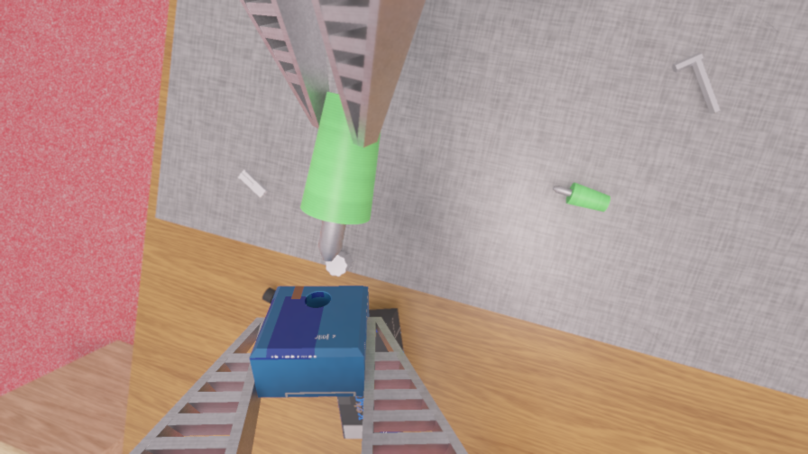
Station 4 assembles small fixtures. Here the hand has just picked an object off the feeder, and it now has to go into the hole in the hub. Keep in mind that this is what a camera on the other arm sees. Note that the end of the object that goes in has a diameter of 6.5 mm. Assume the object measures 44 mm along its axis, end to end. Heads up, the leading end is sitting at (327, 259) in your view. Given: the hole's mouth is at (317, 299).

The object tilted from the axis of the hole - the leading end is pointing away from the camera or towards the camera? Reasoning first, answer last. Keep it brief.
If it were straight, the object would be seen about 57° from end-on
It's seen about 66° from end-on
Its rear end leans 66 - 57 = 9° away from the camera, so its leading end points towards the camera
Answer: towards
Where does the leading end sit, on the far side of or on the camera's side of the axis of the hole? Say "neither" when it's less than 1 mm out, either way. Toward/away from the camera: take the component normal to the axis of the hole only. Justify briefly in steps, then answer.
Leading end at (327, 259), hole at (317, 299)
Gap along the axis ≈ 11.8 mm
Pushed straight in, it lands at (330, 293)
Its miss has a component of 4.4 px away from the camera
Scale that way ≈ 2.14 px/mm
Offset = 4.4 / 2.14 = 2.1 mm
Answer: far side
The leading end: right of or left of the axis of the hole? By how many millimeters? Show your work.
Leading end at (327, 259), hole at (317, 299)
Gap along the axis ≈ 11.8 mm
Pushed straight in, it lands at (330, 293)
Its miss has a component of 13.0 px right
Scale that way ≈ 3.52 px/mm
Offset = 13.0 / 3.52 = 3.7 mm
Answer: 3.7 mm right
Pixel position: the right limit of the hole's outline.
(330, 297)
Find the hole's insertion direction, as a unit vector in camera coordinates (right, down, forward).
[-0.03, 0.88, 0.48]
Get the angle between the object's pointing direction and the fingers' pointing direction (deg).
25
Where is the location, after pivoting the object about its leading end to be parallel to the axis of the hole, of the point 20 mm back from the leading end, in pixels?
(322, 194)
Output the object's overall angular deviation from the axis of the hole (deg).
16
